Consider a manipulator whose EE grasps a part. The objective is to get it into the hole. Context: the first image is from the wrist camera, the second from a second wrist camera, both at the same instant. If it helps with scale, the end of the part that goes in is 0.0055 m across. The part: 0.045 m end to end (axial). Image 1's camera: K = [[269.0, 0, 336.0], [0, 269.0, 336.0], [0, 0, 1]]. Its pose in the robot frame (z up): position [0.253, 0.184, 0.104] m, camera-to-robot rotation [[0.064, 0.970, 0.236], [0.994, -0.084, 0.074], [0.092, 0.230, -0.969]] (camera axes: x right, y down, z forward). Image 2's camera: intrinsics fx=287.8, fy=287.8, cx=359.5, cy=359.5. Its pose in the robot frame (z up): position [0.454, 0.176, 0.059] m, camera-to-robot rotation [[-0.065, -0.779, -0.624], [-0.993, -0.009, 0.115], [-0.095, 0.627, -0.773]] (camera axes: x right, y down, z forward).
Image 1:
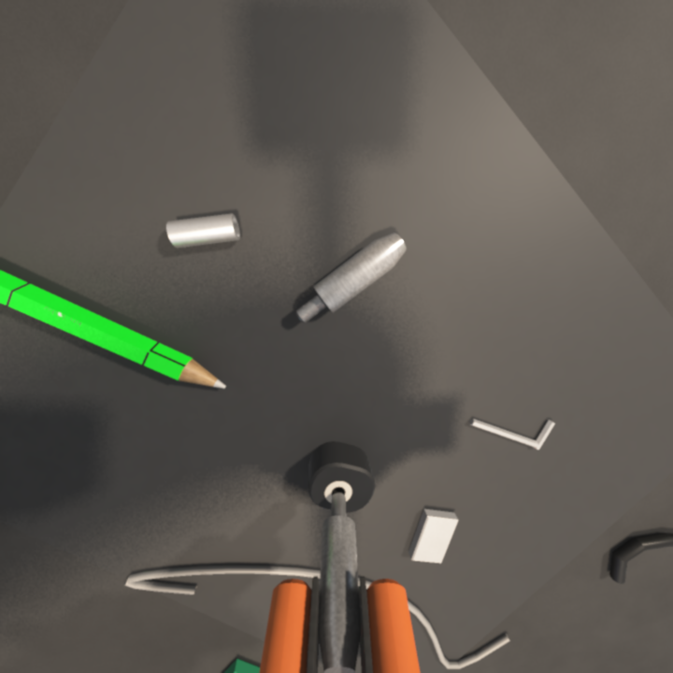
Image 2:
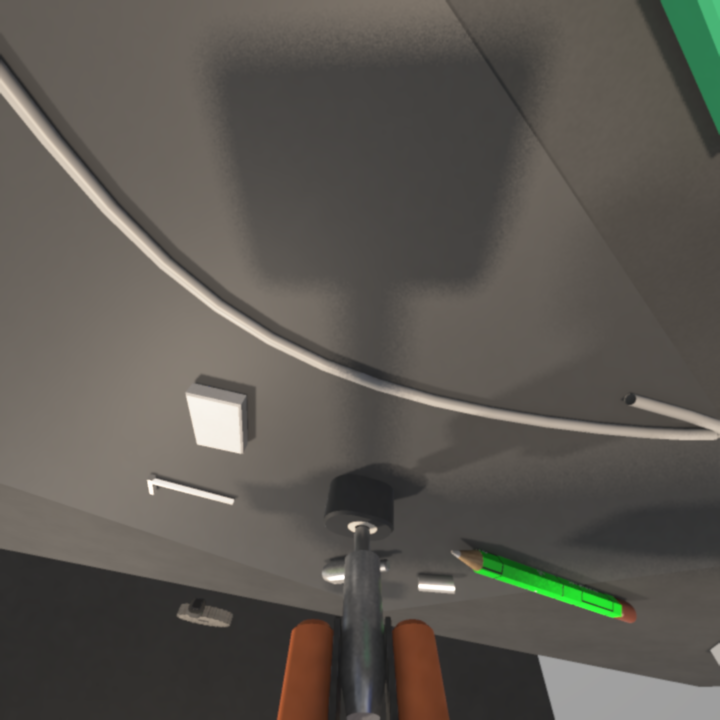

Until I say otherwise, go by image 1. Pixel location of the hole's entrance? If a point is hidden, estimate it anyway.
[338, 492]
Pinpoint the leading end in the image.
[338, 495]
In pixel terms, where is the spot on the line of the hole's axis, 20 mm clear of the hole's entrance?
[344, 541]
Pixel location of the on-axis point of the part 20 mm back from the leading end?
[338, 554]
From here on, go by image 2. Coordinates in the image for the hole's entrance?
[362, 527]
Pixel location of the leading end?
[362, 528]
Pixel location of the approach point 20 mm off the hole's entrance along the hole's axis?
[356, 595]
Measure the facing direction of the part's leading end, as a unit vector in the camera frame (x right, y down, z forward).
[0.00, -0.44, 0.90]
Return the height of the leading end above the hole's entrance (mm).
1
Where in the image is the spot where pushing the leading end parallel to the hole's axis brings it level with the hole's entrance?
[362, 527]
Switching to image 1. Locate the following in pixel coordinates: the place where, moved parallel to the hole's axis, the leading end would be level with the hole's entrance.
[338, 494]
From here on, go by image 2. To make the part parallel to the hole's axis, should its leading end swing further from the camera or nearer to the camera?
Nearer
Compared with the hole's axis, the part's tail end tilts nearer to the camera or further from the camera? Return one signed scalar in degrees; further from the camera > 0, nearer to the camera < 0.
-13.0
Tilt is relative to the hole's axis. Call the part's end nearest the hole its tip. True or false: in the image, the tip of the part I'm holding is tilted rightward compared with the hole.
False
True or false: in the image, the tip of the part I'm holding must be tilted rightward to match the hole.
True
